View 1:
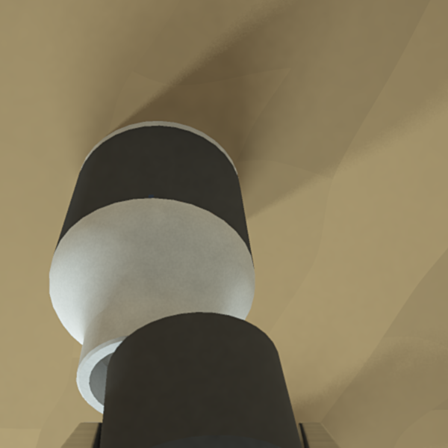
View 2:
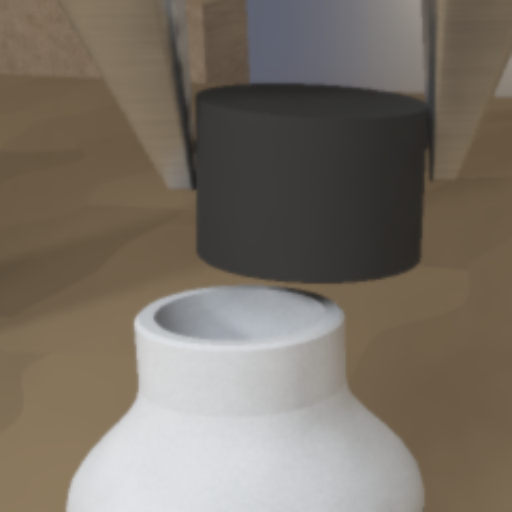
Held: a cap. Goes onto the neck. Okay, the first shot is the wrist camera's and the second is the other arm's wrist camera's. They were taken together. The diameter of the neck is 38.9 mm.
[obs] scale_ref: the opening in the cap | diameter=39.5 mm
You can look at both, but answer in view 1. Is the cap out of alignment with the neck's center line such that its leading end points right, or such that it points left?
Left
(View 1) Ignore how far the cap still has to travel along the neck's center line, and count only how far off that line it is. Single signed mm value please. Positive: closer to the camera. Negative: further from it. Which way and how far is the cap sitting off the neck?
14.6
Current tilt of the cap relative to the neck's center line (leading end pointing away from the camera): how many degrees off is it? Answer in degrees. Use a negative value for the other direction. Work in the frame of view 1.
1
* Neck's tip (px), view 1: (146, 384)
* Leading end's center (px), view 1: (194, 373)
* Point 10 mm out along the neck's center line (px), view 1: (144, 417)
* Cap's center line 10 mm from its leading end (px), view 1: (197, 409)
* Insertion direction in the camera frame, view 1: [-0.03, -0.52, 0.86]
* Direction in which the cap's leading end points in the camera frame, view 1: [-0.08, -0.50, 0.86]
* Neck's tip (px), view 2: (240, 313)
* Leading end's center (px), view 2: (309, 254)
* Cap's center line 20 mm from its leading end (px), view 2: (311, 152)
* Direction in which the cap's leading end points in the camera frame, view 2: [-0.06, 0.94, 0.33]
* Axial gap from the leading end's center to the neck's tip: 7.5 mm
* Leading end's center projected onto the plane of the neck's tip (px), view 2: (310, 290)
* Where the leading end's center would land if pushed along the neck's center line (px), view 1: (193, 349)
